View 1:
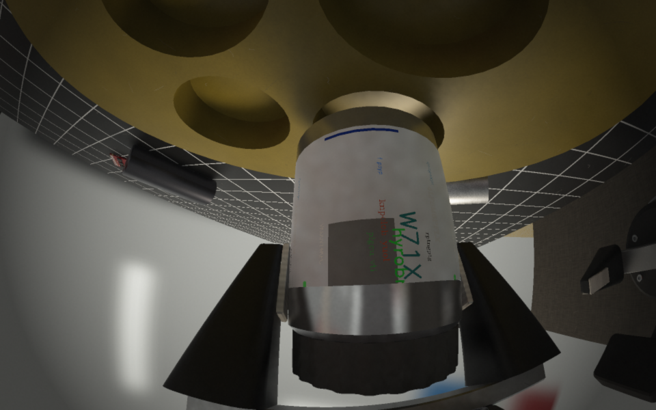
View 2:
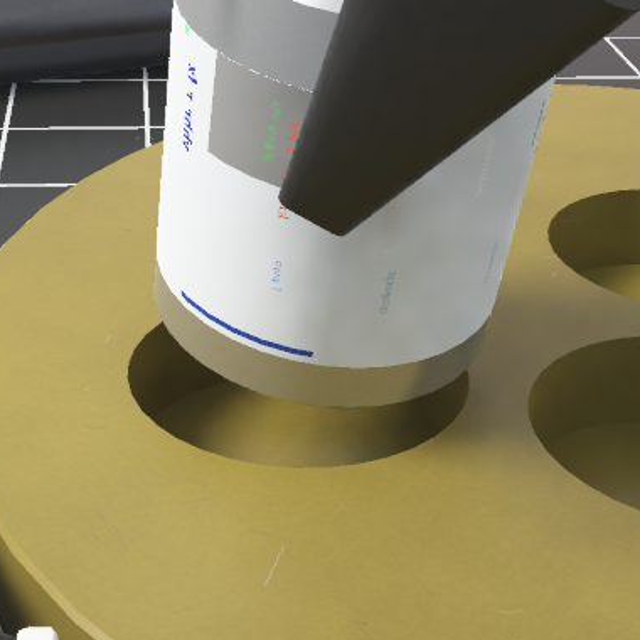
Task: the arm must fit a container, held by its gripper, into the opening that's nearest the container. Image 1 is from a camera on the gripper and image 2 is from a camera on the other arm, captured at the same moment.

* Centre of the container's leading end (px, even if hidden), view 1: (366, 151)
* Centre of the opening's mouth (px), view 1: (378, 136)
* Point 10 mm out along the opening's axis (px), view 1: (377, 158)
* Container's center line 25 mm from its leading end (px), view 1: (371, 214)
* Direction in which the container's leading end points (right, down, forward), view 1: [0.01, -0.93, 0.38]
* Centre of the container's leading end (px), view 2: (319, 307)
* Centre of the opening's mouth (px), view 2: (298, 369)
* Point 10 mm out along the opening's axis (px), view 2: (300, 313)
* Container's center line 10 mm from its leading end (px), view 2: (328, 254)
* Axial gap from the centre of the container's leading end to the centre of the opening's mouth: 8.9 mm
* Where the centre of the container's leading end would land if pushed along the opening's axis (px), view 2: (317, 357)
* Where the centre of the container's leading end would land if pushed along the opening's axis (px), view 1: (368, 131)
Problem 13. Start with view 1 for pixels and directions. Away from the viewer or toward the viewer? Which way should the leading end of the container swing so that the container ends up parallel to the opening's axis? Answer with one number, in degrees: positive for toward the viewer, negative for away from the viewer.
5
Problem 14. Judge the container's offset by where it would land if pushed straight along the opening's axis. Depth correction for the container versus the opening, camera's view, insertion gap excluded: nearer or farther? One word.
farther
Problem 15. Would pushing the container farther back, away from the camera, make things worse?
No
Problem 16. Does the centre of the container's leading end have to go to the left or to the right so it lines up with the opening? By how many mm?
Right, 4.0 mm
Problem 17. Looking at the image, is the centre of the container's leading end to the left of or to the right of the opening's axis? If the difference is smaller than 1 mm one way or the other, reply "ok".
Left
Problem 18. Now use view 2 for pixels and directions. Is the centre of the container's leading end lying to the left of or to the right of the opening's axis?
Right
